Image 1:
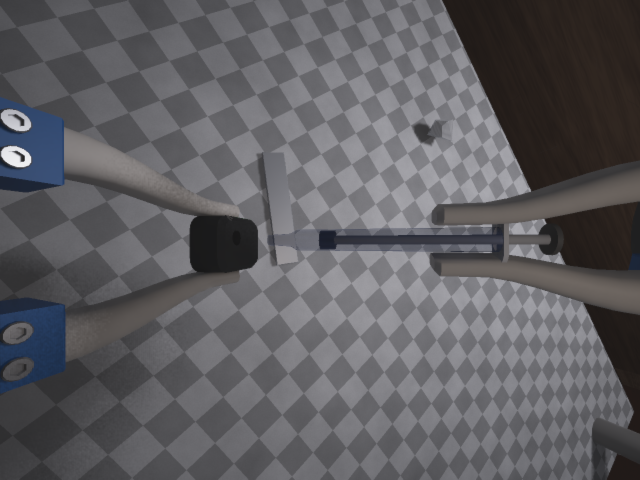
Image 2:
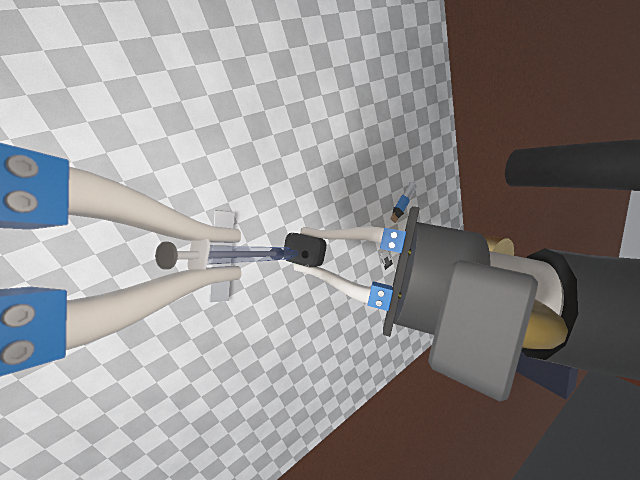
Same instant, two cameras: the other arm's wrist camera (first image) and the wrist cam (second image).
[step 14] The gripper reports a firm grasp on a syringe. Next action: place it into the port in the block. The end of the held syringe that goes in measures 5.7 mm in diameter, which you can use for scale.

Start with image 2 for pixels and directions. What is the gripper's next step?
Move the syringe 1.2 mm down in the image. Then guide it straight in.
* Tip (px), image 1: [269, 240]
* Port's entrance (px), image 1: [236, 237]
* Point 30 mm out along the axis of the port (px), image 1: [298, 237]
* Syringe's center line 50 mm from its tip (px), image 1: [384, 239]
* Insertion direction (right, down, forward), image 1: [-0.97, 0.00, 0.23]
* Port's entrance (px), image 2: [305, 254]
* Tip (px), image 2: [295, 253]
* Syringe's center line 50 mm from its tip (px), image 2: [255, 254]
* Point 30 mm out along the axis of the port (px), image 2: [286, 255]
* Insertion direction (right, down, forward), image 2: [0.41, 0.02, 0.91]
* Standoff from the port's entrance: 16.4 mm
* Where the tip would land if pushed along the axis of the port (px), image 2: [305, 253]
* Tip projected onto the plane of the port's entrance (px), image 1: [236, 240]
